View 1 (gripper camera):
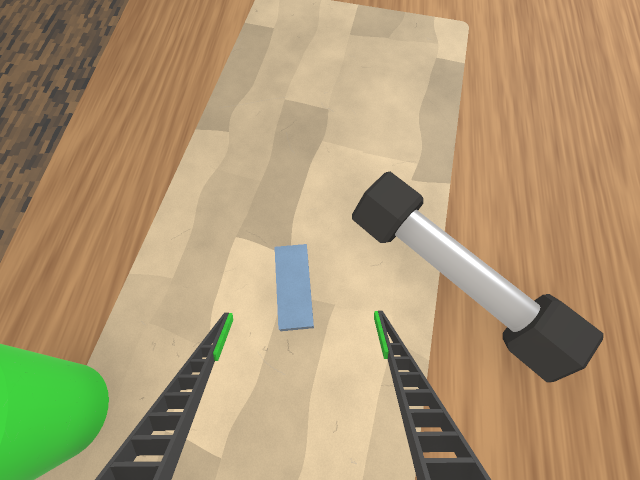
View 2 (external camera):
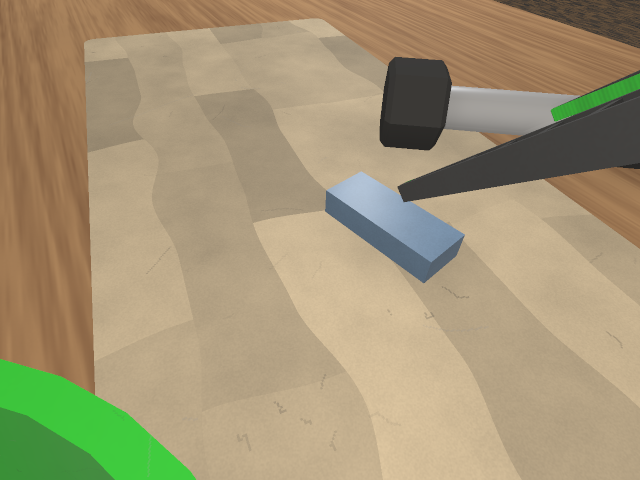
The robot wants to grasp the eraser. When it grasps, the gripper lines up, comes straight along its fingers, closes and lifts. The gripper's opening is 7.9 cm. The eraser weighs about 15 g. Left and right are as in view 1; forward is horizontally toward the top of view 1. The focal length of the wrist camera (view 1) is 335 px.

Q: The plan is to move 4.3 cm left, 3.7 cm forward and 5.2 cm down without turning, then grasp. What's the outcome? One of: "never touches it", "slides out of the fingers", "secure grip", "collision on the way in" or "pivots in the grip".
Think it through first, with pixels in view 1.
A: Open fingertips: (197, 275) and (302, 274)
Their height above the table: 0.4 cm
Way in: a finger hits the eraser at (305, 288).
Answer: collision on the way in

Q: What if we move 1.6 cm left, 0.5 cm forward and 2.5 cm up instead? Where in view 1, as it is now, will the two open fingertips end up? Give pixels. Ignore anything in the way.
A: (189, 298) and (347, 296)

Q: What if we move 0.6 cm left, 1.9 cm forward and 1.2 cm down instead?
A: (230, 287) and (358, 285)

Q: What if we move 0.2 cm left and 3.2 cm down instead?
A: (242, 323) and (363, 321)

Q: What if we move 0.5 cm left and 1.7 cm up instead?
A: (216, 311) and (369, 309)

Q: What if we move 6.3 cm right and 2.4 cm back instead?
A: (346, 361) and (494, 359)

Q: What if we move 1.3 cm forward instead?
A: (235, 293) and (372, 291)
